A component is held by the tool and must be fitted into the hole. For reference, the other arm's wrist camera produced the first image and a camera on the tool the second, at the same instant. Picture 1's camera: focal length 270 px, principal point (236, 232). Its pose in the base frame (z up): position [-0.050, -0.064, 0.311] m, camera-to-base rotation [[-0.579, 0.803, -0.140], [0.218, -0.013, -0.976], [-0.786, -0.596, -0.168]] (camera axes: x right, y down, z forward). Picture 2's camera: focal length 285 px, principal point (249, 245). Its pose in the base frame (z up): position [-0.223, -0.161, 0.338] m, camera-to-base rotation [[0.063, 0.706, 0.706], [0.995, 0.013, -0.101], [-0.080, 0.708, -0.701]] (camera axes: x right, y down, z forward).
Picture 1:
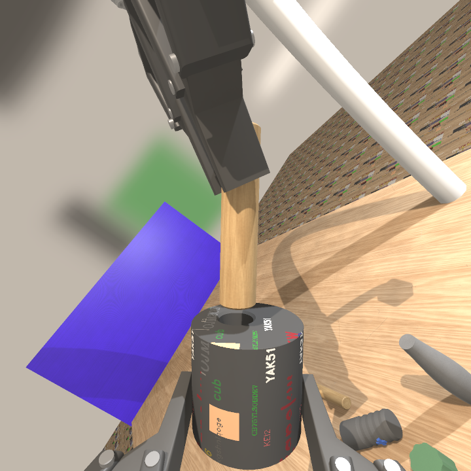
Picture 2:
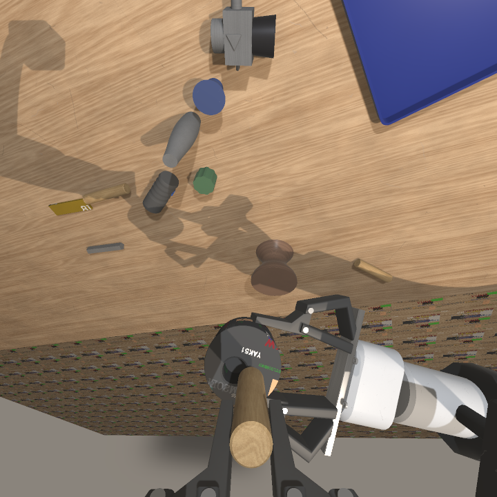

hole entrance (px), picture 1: (236, 317)
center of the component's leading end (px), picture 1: (237, 304)
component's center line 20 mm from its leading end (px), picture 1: (238, 257)
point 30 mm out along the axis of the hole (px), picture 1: (236, 253)
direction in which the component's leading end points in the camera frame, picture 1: [-0.02, 1.00, 0.08]
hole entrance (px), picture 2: (234, 371)
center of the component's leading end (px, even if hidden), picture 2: (250, 379)
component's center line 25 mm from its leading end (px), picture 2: (251, 394)
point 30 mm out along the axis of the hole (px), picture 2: (231, 388)
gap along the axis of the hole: 10 mm
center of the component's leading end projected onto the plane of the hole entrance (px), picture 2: (250, 374)
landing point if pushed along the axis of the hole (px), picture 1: (237, 327)
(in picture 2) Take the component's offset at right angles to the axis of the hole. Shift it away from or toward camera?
Toward
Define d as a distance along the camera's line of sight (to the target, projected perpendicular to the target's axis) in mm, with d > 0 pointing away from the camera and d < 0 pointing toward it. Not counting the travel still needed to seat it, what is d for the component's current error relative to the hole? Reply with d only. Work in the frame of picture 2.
1
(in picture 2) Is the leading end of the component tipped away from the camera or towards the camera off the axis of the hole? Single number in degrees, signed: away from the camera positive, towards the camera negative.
+1
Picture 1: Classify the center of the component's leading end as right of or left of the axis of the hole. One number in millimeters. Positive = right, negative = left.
+1
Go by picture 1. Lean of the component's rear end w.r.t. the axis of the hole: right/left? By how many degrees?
right, 1 degree
